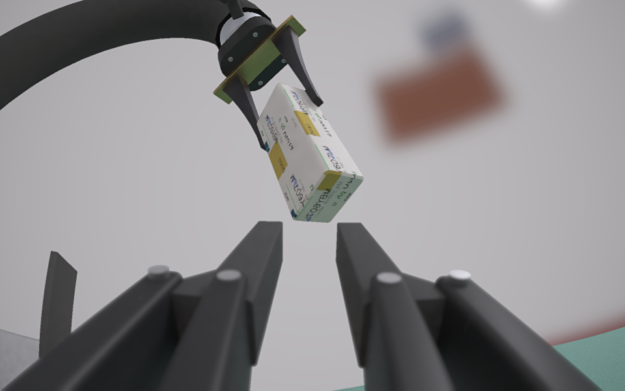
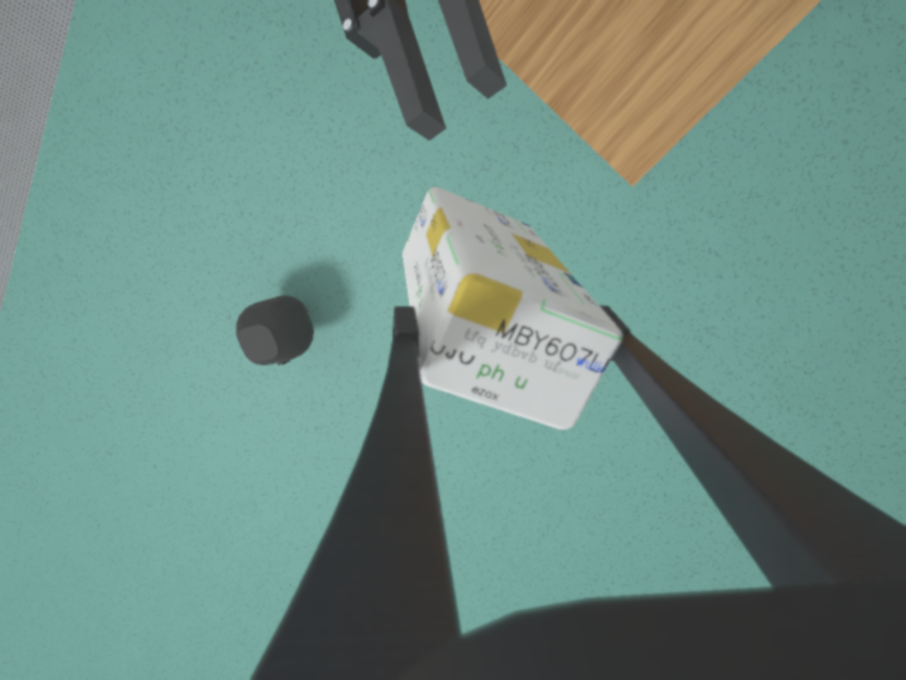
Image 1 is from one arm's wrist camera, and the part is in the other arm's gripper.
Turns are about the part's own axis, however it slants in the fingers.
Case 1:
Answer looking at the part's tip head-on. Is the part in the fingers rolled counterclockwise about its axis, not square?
yes
